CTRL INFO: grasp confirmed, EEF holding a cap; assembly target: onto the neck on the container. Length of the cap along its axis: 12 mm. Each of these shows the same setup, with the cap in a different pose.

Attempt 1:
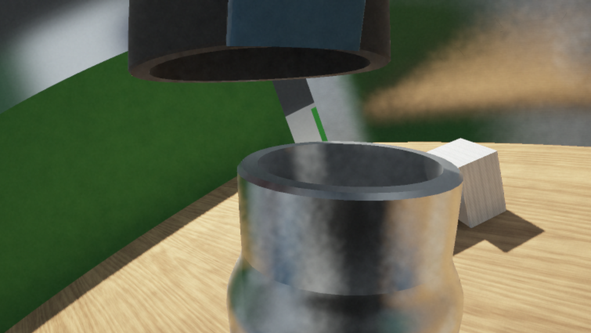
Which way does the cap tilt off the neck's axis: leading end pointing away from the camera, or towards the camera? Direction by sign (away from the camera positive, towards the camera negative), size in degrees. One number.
-8

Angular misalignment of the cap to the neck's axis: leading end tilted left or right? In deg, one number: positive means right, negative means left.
+2

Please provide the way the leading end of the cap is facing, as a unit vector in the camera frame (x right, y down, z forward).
[0.02, 0.97, 0.25]

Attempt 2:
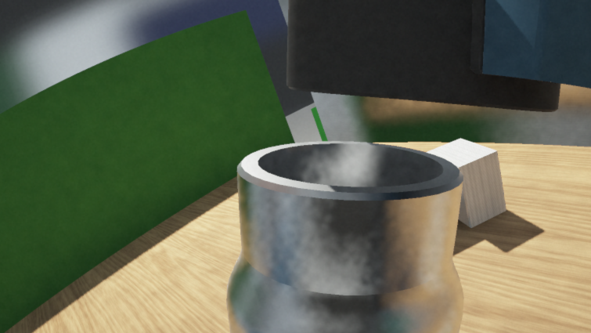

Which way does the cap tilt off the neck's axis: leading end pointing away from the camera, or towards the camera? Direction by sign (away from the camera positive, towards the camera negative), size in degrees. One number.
0

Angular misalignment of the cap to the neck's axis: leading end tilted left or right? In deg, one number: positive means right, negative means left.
0

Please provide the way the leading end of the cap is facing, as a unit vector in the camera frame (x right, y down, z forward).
[-0.04, 0.93, 0.37]

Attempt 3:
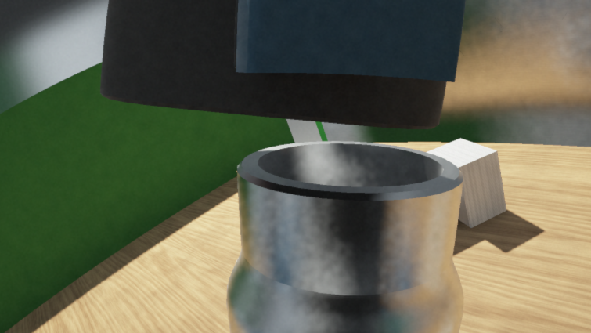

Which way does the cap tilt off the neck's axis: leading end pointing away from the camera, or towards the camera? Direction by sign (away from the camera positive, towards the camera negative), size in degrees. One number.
-1

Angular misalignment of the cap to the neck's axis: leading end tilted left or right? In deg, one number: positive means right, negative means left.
-6

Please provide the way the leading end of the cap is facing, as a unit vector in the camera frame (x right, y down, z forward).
[-0.14, 0.93, 0.34]

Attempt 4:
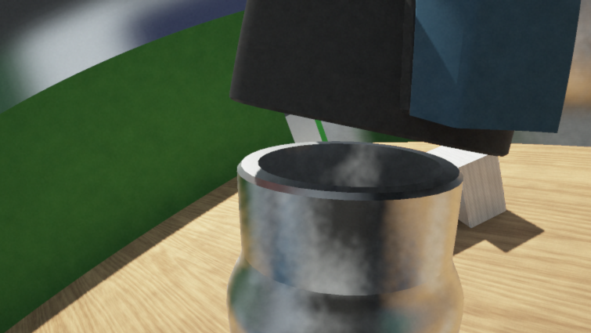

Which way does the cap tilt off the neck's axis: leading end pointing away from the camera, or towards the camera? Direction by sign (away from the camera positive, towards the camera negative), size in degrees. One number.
-4

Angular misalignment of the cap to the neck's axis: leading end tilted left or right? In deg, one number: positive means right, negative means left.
-9

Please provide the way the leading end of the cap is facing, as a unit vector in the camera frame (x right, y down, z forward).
[-0.19, 0.93, 0.30]

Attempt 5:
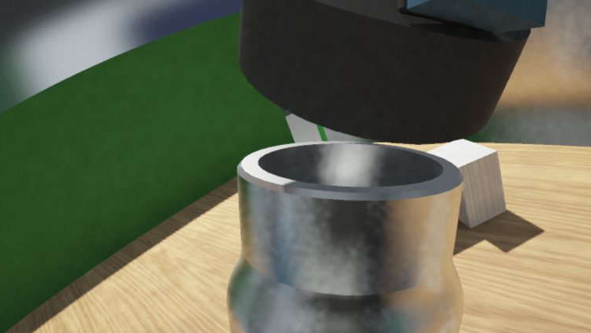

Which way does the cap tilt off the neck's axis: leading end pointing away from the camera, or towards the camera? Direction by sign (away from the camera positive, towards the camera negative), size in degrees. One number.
+27

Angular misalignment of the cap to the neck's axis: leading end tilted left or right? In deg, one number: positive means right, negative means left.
-10

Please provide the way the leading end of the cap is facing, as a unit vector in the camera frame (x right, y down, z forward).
[-0.19, 0.64, 0.75]

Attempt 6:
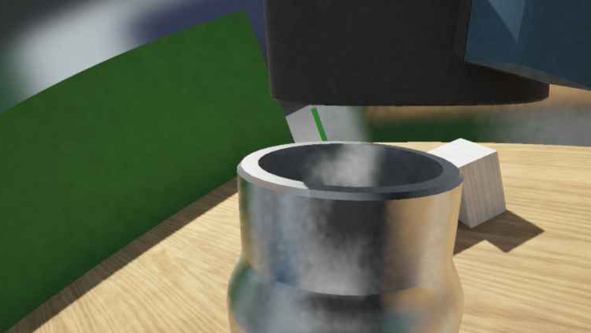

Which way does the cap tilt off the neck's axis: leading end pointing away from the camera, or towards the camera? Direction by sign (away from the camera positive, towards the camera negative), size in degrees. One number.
+2

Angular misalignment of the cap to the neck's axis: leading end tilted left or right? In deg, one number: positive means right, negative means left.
+5

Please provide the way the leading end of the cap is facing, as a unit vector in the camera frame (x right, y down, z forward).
[0.05, 0.91, 0.40]

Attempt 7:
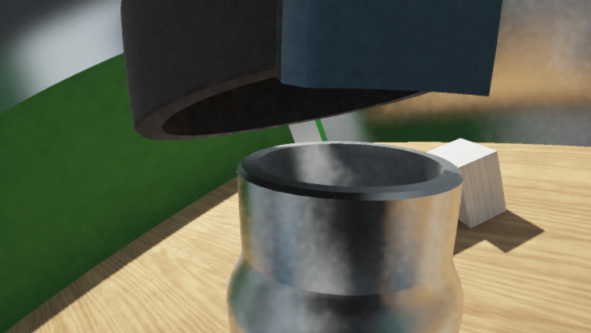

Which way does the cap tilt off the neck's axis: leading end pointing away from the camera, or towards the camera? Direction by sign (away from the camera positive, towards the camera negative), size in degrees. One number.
-13

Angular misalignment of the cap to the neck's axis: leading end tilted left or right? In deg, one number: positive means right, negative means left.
+12

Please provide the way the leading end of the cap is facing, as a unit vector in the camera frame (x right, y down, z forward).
[0.18, 0.97, 0.16]

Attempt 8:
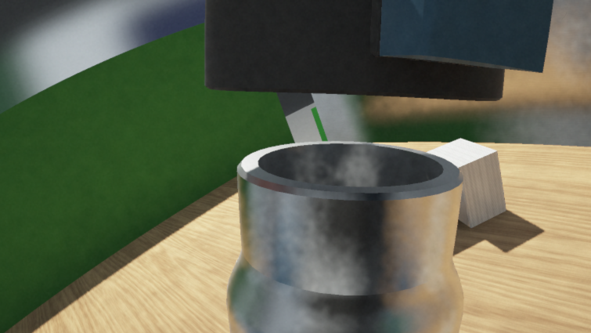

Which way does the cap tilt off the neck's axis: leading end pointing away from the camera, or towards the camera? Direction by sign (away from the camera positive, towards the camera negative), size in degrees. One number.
0

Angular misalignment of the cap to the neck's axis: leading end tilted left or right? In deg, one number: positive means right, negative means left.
0

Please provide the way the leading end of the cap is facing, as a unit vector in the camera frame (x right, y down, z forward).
[-0.04, 0.93, 0.37]
